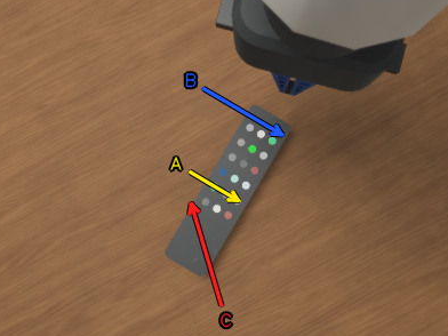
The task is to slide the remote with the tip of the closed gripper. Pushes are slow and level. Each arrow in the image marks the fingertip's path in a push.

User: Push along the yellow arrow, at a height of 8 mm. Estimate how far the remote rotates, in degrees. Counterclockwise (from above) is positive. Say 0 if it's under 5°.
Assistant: 21
